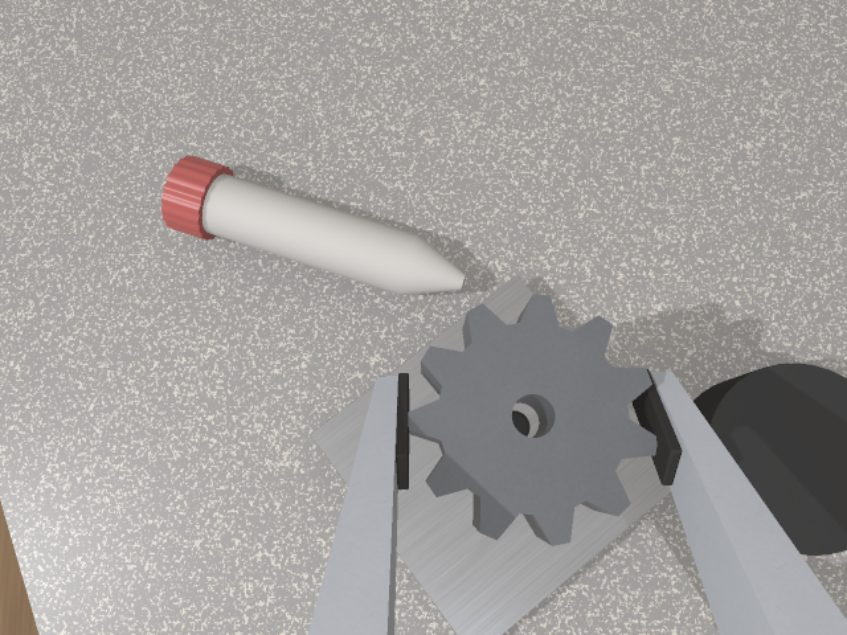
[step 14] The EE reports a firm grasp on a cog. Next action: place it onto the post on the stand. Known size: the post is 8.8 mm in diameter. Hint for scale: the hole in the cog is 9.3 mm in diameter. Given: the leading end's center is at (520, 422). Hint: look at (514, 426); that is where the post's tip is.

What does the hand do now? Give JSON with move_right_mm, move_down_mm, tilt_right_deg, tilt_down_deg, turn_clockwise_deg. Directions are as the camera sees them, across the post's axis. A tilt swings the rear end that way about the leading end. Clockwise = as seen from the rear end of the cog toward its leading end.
{"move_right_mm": 0.2, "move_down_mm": -0.1, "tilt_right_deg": -2, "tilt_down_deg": -1, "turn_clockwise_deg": 0}

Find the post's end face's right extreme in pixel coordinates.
(526, 426)

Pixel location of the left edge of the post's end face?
(501, 426)

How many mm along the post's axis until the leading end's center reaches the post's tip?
Unclear when looking along the axis: about 7 to 27 mm. A side view would settle it.

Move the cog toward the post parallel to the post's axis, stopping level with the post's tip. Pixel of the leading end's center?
(513, 426)
